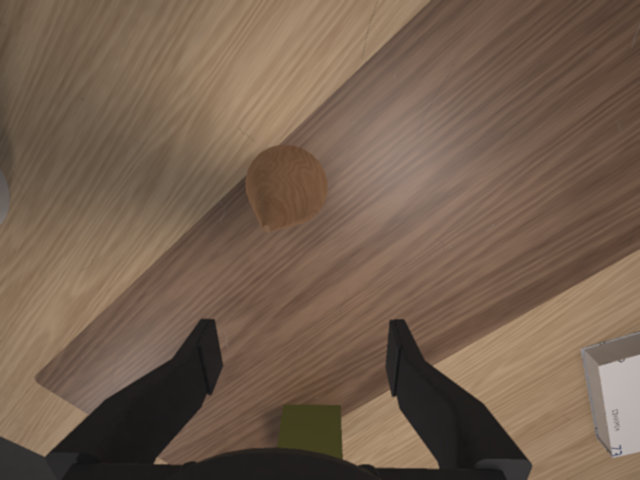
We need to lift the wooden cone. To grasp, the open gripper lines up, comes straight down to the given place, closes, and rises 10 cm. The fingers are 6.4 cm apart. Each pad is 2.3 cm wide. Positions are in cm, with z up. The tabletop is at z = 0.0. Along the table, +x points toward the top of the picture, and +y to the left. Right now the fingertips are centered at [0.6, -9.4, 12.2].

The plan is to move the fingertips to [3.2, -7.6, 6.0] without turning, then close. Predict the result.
It's held firmly, and lifts cleanly.
